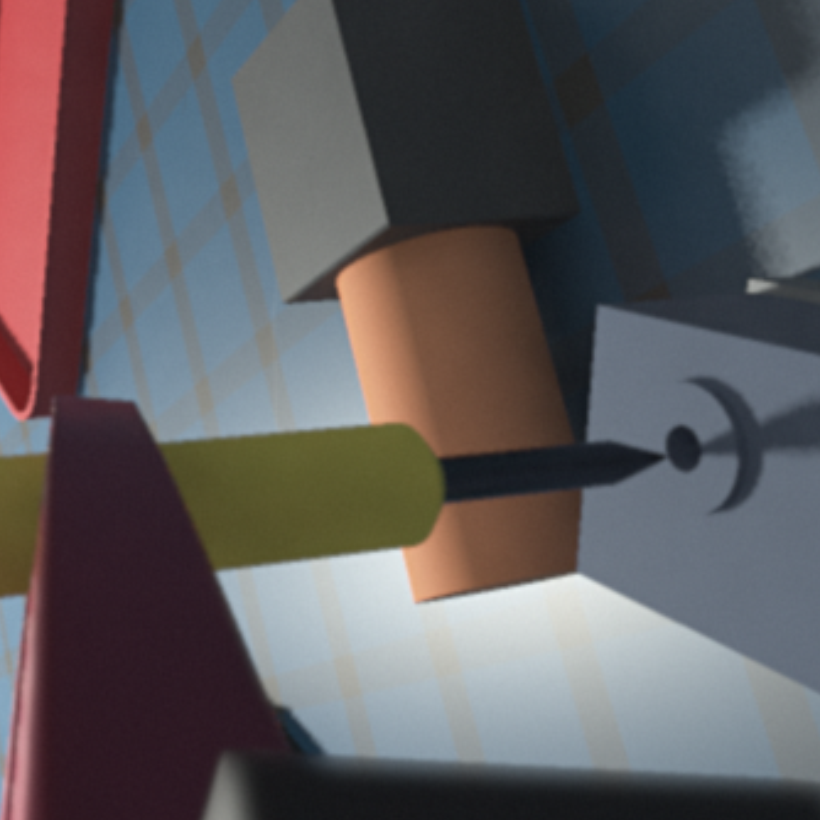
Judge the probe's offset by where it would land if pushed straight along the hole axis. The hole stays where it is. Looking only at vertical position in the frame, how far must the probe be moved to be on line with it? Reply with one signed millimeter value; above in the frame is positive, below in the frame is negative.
+1 mm
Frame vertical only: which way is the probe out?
Toward the bottom
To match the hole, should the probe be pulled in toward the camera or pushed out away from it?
Pulled in
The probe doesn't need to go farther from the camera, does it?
No, it doesn't.
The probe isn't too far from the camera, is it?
Yes, it is.
